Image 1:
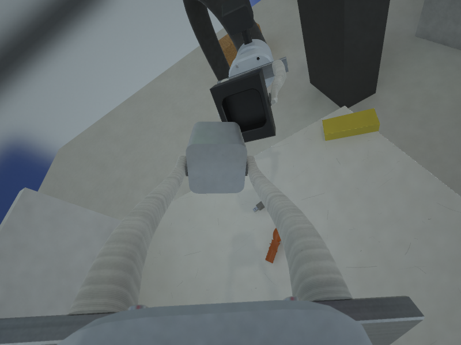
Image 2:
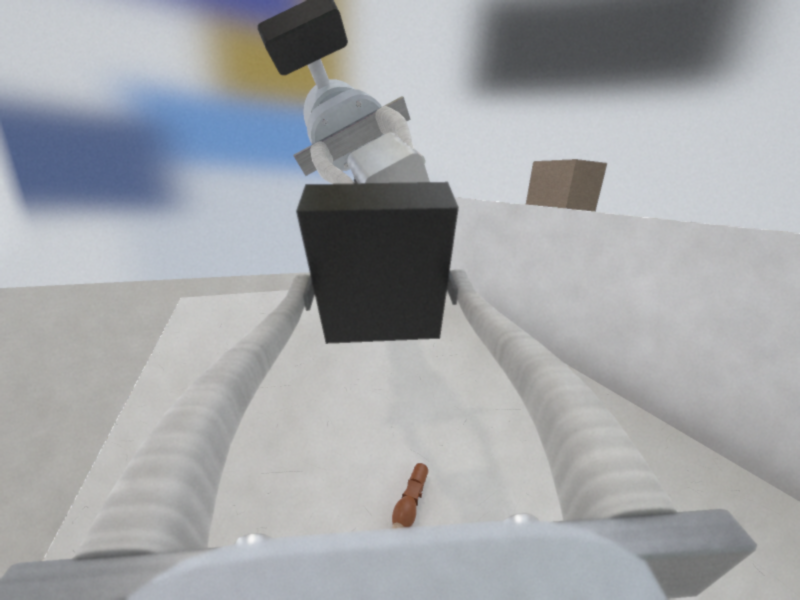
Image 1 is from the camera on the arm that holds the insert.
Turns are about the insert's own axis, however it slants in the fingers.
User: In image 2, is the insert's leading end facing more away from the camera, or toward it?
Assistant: toward
